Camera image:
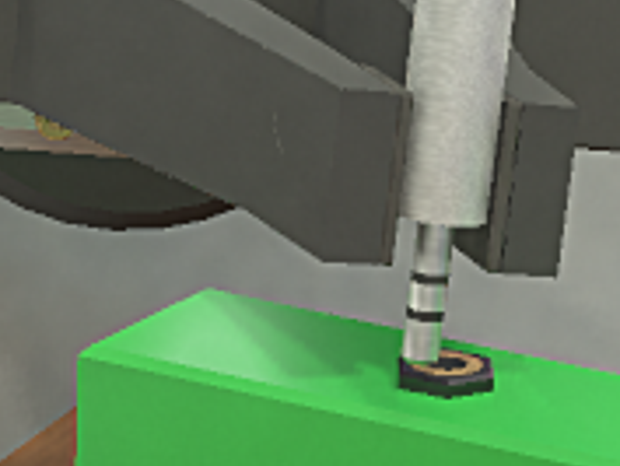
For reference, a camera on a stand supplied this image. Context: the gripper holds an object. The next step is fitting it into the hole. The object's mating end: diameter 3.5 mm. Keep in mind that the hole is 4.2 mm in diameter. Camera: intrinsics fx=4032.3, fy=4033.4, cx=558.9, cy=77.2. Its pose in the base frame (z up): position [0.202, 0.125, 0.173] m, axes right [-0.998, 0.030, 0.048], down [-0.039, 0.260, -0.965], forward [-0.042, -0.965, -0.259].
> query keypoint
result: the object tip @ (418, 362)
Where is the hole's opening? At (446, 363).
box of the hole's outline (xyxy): [423, 356, 468, 371]
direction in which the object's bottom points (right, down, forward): [-0.13, 0.98, 0.14]
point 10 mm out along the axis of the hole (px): (450, 262)
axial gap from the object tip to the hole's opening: 2 mm
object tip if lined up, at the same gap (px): (446, 347)
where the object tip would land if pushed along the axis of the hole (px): (418, 378)
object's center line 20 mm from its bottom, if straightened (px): (427, 156)
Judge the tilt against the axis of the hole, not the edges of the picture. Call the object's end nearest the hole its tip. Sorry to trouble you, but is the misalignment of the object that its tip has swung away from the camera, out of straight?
No
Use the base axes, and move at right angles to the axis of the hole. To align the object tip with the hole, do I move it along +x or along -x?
-x
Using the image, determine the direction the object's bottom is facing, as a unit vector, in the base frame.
[0.09, 0.12, -0.99]
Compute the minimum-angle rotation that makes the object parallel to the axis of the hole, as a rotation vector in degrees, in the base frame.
[-7, 5, 0]
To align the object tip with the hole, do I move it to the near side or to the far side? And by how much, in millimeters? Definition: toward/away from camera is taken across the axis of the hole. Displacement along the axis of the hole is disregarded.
5 mm to the far side
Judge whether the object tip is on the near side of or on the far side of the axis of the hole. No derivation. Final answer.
near side
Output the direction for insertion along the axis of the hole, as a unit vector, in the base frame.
[0.00, 0.00, -1.00]
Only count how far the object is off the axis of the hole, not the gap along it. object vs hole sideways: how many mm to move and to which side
3 mm, right
